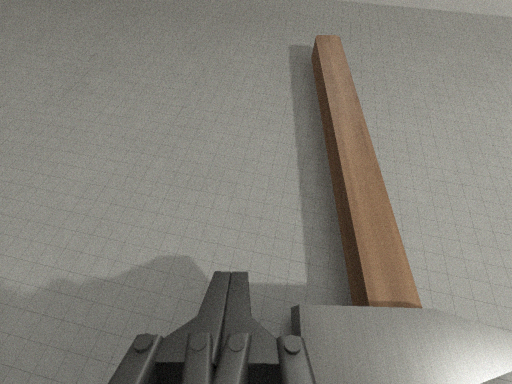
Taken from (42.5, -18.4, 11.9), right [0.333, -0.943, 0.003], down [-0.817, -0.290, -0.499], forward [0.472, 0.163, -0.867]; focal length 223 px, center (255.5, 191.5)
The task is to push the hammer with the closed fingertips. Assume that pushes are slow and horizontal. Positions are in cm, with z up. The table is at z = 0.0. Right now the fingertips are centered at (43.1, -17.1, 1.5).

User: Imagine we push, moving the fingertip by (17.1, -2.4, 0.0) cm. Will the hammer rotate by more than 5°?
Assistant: Yes.

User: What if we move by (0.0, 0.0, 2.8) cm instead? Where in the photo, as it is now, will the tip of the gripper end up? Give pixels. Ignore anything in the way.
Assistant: (224, 283)

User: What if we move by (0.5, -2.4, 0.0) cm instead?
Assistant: (289, 301)

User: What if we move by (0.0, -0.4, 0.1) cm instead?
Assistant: (241, 296)

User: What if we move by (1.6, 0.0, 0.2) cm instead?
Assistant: (245, 254)

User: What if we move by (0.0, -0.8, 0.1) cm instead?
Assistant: (249, 299)

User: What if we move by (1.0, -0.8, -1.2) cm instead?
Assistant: (258, 280)
